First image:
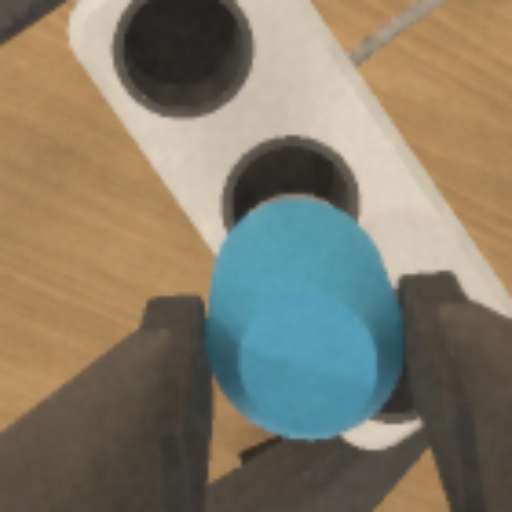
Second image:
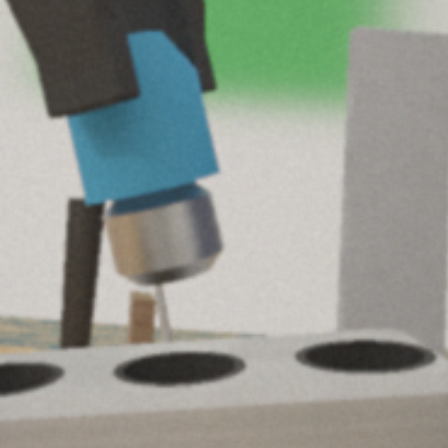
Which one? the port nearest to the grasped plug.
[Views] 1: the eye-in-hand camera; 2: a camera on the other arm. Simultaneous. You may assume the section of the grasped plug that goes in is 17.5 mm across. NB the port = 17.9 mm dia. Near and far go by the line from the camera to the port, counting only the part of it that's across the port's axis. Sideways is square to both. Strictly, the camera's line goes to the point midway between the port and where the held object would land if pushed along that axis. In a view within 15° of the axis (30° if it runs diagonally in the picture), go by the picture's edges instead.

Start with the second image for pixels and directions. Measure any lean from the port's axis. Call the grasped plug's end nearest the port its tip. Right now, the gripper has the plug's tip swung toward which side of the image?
Right

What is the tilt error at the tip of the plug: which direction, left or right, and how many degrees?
Right, 9°

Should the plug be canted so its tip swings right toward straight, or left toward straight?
Left

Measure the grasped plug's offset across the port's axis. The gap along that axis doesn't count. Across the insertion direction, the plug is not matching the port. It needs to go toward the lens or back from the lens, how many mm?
Back from the lens, 2 mm.

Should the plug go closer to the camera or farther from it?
Farther

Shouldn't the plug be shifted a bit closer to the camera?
No

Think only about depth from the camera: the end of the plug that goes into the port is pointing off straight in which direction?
Away from the camera
